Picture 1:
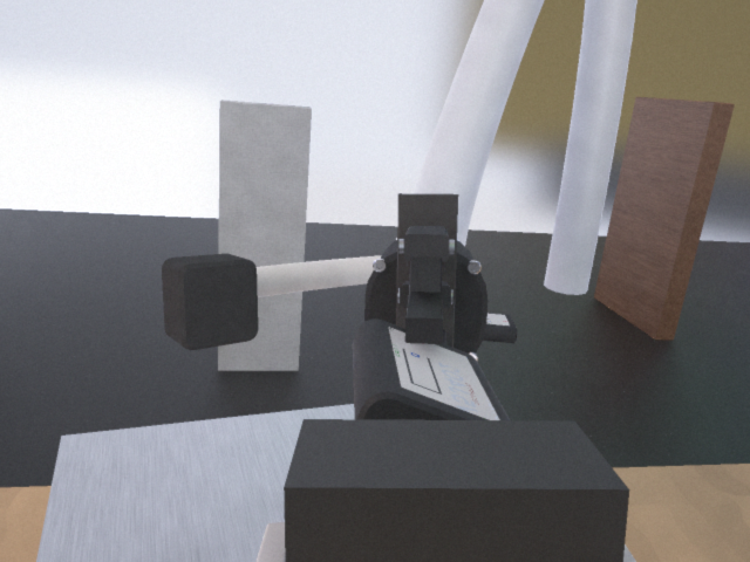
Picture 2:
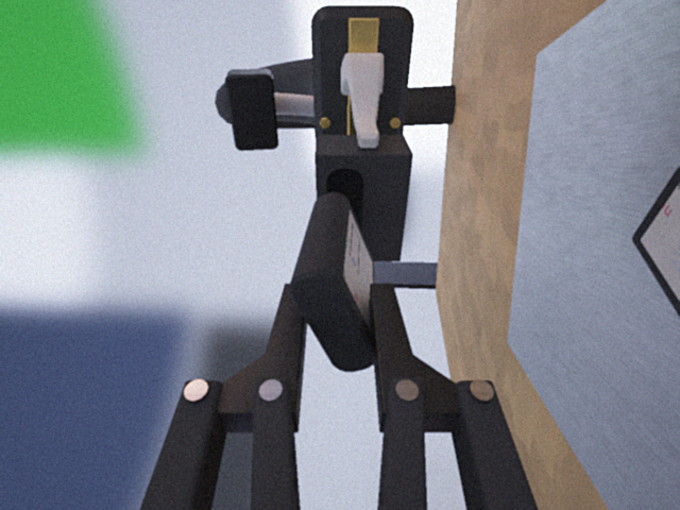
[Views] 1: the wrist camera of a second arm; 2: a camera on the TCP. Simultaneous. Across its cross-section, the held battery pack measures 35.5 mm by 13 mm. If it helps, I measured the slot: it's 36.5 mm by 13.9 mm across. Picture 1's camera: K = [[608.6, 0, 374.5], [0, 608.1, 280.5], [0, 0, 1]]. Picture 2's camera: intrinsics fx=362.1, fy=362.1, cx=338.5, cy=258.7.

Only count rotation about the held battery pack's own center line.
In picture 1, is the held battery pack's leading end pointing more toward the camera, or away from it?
Toward
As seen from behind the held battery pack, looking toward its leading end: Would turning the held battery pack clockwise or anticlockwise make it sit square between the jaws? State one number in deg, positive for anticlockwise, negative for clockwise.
-22
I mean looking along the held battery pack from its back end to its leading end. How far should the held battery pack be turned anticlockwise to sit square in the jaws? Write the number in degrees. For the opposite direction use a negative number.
-22
